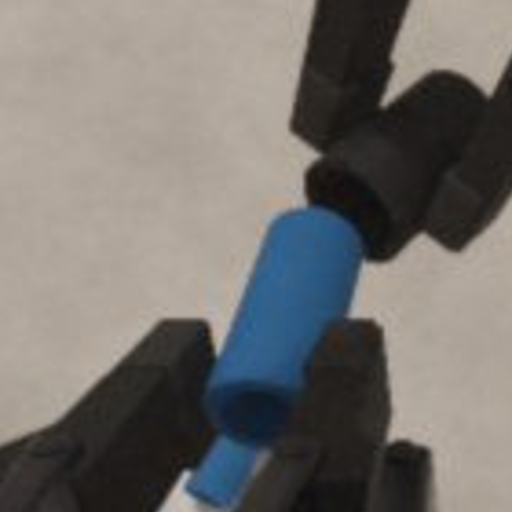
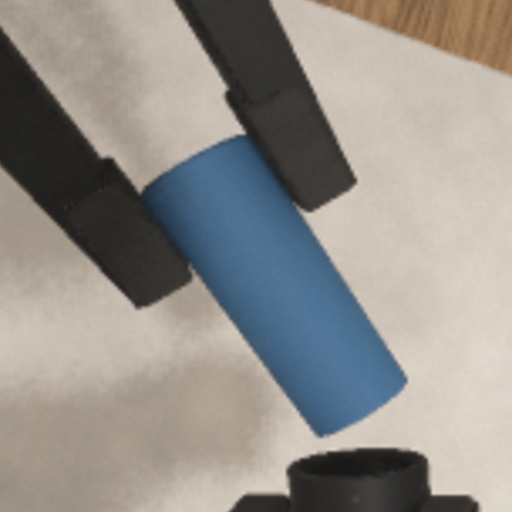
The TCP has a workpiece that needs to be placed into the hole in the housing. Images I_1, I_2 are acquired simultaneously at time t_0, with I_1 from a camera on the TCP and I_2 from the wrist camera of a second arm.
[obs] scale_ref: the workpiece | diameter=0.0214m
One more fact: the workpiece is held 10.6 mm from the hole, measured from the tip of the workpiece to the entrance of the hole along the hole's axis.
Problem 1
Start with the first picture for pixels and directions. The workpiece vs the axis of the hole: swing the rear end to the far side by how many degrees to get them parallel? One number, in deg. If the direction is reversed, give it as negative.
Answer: 22

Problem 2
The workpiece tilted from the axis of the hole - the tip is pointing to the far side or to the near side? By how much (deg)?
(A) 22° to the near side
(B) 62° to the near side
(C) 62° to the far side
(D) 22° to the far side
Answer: D

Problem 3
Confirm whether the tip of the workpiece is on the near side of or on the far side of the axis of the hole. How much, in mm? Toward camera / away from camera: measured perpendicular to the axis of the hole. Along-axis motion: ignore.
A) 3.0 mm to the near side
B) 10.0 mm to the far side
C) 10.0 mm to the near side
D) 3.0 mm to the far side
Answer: D

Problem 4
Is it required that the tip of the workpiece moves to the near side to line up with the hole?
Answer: yes
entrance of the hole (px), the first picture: (350, 214)
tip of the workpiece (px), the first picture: (315, 247)
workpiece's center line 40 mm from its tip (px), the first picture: (273, 381)
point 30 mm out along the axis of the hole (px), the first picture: (258, 294)
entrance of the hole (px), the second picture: (358, 461)
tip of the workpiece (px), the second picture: (362, 406)
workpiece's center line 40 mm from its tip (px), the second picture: (229, 215)
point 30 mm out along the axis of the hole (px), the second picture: (342, 306)
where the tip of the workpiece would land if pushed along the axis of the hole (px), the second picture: (367, 458)
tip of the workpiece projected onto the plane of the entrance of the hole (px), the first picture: (345, 220)
